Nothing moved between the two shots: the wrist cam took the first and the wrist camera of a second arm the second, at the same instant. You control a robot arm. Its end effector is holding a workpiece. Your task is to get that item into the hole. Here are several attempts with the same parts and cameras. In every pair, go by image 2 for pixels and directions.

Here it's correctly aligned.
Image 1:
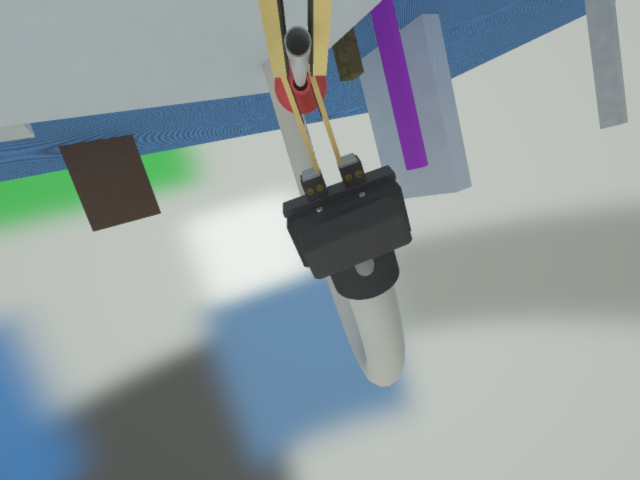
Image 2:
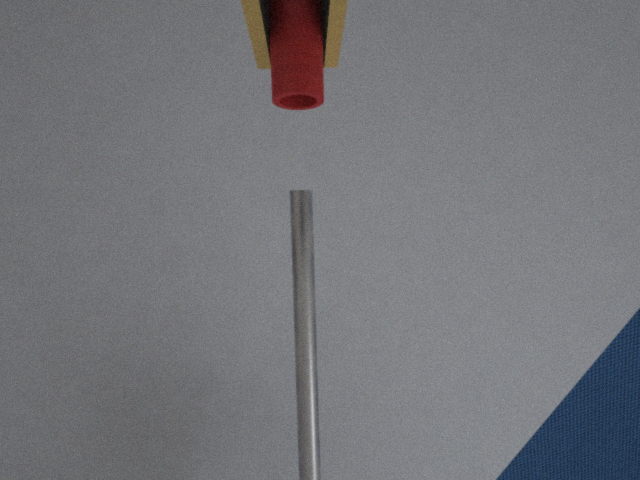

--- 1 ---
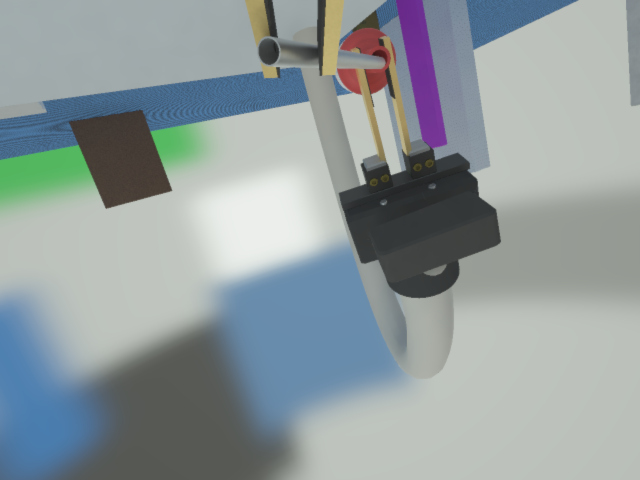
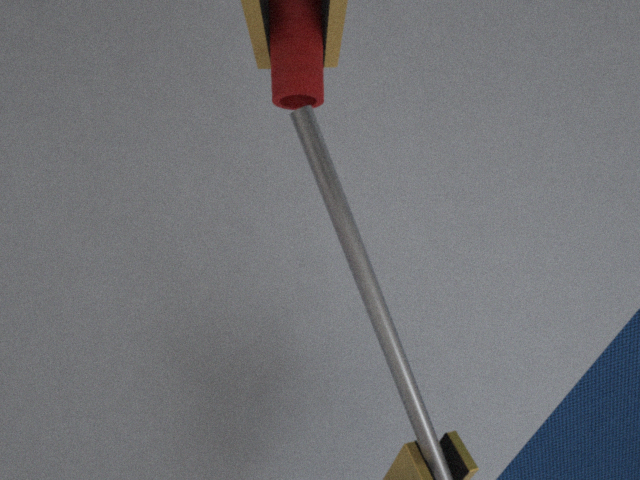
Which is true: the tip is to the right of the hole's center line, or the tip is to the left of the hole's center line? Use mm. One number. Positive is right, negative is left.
0

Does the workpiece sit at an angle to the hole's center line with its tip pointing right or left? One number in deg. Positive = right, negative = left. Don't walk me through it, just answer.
-20

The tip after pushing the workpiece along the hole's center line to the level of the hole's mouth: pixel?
(300, 98)

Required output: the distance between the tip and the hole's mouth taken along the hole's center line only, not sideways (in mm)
3 mm

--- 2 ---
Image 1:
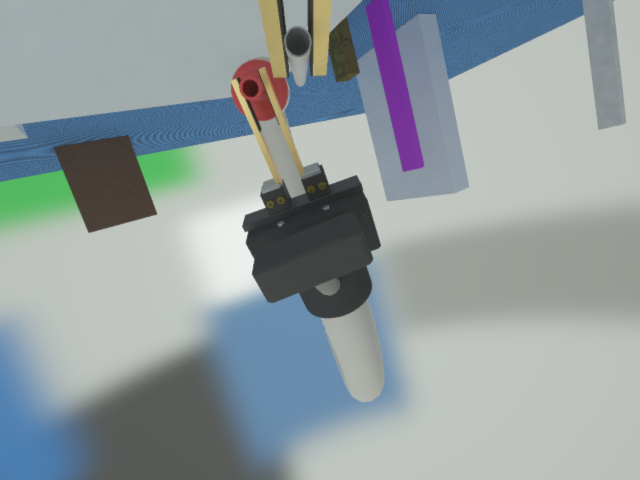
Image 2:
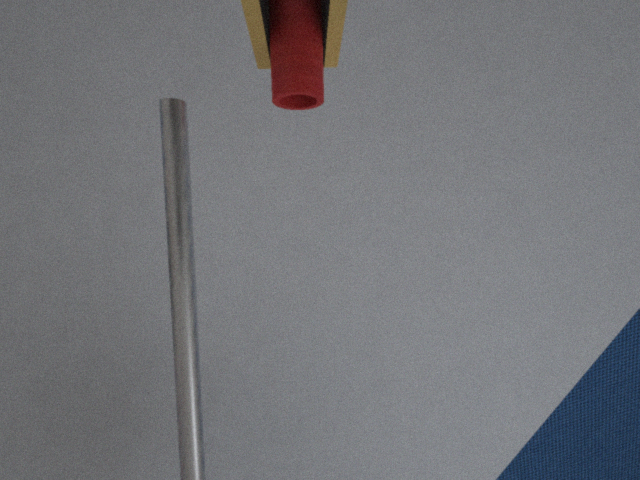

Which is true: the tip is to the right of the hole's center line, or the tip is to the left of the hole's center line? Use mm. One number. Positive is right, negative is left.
-29

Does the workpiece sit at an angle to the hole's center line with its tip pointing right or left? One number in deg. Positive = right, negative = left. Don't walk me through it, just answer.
0

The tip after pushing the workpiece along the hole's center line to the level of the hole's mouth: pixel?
(172, 94)

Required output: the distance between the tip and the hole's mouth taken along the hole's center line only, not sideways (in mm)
2 mm
